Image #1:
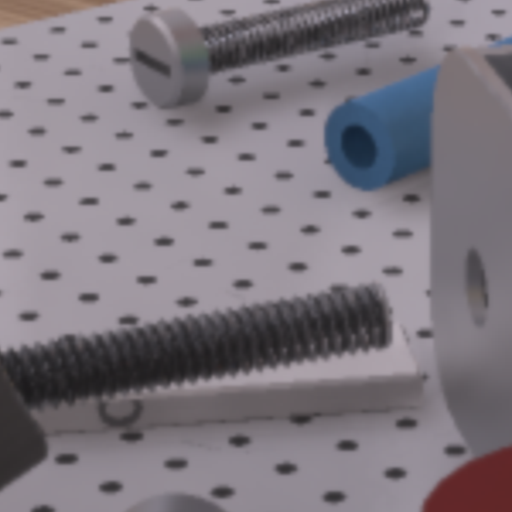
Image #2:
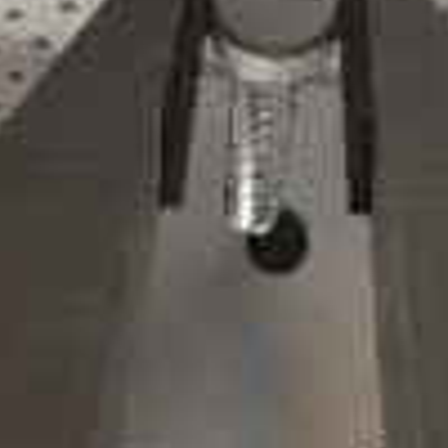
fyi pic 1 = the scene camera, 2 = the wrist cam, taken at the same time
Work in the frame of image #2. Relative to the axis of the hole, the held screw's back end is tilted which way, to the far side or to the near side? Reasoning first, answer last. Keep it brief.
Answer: If it were straight, the held screw would be seen about 20° from end-on
It's seen about 23° from end-on
Its back end leans 23 - 20 = 3° to the far side, so its leading end points to the near side
=> far side

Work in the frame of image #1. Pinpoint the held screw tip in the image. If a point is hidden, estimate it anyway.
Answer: (383, 314)

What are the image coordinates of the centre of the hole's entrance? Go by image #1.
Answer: (476, 288)

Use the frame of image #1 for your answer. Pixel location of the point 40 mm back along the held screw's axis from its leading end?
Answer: (25, 379)

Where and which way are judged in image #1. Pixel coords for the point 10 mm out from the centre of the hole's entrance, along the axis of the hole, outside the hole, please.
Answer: (391, 297)

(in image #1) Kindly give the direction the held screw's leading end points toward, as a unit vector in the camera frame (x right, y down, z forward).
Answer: [0.93, -0.16, 0.34]

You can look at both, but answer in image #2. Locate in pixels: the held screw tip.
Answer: (251, 203)

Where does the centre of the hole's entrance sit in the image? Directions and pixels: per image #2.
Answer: (277, 238)

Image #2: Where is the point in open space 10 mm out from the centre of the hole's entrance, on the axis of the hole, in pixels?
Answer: (283, 211)

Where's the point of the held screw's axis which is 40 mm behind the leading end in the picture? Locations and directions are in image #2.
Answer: (269, 41)

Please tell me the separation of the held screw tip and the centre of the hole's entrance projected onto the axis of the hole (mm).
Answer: 12.1 mm

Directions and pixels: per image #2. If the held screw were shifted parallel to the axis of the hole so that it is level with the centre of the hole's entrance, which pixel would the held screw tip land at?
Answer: (245, 236)

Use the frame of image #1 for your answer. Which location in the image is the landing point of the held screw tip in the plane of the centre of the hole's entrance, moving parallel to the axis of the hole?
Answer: (487, 303)

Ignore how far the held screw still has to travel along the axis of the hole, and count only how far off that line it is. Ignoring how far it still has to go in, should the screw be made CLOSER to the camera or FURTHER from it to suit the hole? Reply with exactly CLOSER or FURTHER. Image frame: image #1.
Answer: FURTHER

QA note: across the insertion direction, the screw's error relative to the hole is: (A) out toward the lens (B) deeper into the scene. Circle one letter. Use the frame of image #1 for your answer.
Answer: A
